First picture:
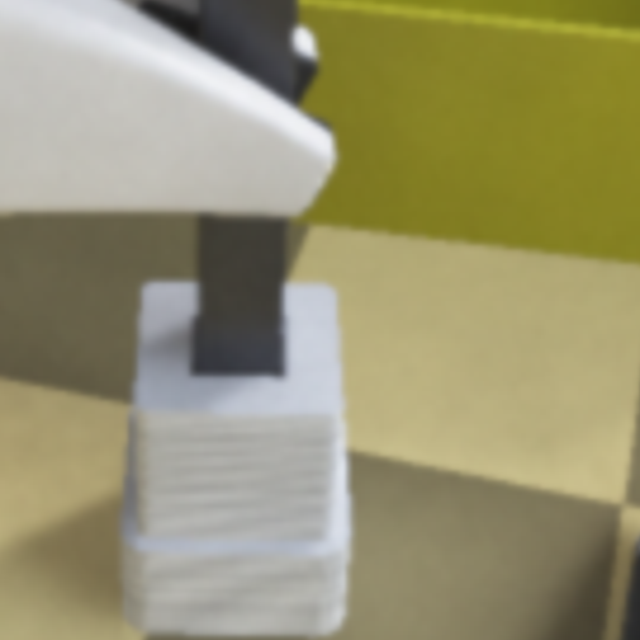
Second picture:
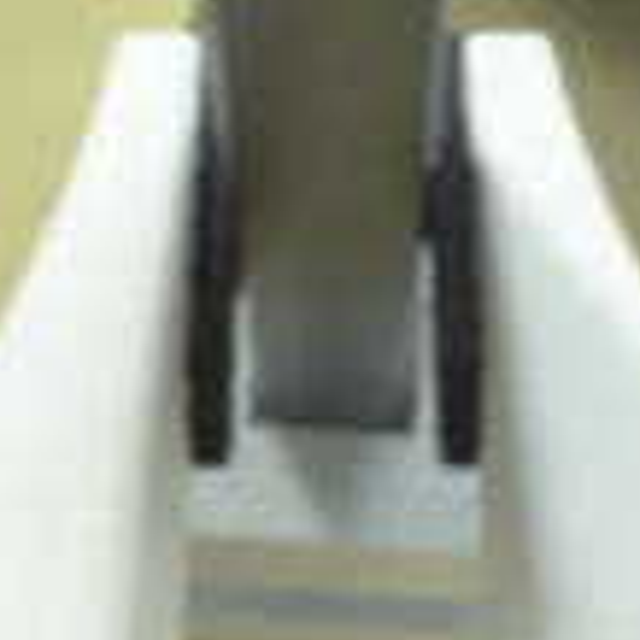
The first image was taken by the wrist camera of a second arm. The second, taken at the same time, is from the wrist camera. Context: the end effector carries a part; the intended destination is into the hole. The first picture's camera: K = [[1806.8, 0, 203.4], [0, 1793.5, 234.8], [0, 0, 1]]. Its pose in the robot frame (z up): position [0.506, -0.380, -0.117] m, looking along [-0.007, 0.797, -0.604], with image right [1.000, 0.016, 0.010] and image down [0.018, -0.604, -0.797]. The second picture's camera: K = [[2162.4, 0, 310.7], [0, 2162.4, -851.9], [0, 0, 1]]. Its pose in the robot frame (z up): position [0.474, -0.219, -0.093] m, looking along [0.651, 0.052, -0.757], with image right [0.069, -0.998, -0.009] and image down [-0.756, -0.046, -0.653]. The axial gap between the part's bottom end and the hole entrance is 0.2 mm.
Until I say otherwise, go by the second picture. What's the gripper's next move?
It's lined up and straight, so push it straight in.
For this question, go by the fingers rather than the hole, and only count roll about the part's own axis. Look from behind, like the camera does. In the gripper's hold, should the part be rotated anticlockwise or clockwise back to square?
It should be rotated anticlockwise by 4 degrees.
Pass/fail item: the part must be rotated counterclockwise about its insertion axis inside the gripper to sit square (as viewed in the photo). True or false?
True
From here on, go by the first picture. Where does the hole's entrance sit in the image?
(238, 345)
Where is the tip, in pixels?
(238, 343)
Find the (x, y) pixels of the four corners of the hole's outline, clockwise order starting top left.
(192, 314), (285, 316), (287, 377), (190, 376)
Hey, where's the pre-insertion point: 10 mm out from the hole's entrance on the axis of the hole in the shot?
(240, 280)
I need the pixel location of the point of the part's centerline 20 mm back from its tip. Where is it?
(242, 208)
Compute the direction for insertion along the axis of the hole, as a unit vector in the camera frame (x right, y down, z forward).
[-0.01, 0.80, 0.60]
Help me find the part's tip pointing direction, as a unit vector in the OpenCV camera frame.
[-0.01, 0.80, 0.60]
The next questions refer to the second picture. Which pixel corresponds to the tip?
(334, 335)
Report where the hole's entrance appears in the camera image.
(337, 336)
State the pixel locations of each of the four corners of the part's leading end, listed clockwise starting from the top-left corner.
(267, 250), (411, 260), (405, 424), (255, 413)
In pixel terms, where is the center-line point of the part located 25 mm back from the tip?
(334, 235)
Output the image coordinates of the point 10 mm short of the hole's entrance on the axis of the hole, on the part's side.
(337, 299)
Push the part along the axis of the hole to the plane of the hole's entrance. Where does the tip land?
(334, 335)
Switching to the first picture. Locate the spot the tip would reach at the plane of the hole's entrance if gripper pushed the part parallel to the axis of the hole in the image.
(238, 344)
